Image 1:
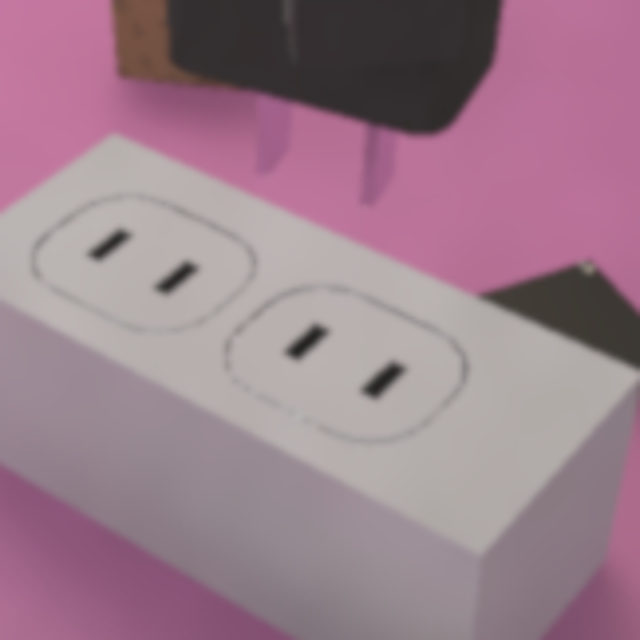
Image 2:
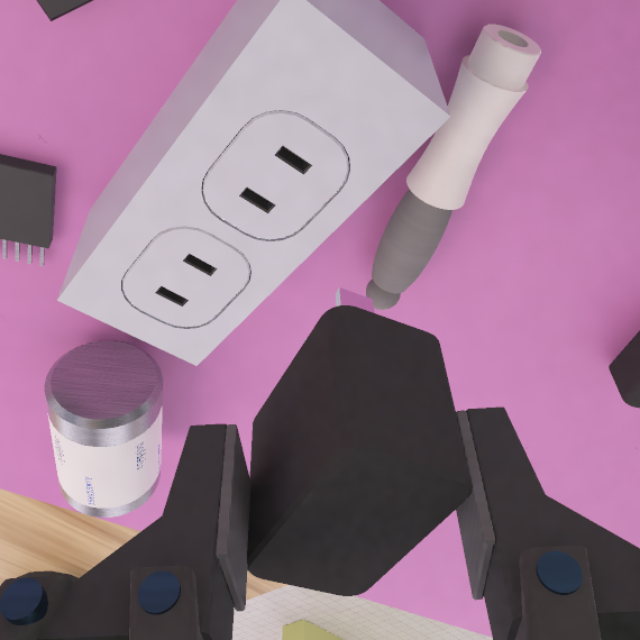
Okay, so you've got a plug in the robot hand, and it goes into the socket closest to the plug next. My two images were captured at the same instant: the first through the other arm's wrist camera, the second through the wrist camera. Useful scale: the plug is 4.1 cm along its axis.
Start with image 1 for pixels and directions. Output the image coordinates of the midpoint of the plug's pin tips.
(324, 178)

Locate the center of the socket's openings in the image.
(345, 360)

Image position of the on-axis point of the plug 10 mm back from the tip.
(328, 102)

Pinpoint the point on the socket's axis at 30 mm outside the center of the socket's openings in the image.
(349, 177)

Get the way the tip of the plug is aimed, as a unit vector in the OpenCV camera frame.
[-0.02, 0.69, 0.72]

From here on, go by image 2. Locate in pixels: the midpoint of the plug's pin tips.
(336, 320)

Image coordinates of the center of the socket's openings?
(275, 180)

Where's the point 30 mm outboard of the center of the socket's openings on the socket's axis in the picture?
(271, 274)

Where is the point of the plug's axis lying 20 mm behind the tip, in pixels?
(343, 409)

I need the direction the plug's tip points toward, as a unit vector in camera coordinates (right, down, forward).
[-0.02, -0.65, 0.76]

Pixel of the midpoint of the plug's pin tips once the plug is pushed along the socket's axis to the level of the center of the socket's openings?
(328, 194)

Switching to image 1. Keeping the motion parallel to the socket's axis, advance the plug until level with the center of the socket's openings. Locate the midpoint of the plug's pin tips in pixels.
(322, 420)

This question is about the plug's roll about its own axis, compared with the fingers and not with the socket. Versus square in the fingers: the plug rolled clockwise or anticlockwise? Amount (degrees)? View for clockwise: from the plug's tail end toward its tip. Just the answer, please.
30 deg clockwise

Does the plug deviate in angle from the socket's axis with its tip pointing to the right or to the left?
Left

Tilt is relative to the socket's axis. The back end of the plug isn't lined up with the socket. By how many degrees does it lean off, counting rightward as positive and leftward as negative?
+2°

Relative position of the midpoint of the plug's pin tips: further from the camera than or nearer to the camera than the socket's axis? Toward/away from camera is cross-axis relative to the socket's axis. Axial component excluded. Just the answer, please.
Nearer

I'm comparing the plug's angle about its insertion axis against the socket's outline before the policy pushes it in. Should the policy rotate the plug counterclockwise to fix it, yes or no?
No.

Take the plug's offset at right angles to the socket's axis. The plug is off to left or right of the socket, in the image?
Left

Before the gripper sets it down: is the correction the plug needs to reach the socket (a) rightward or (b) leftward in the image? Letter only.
a
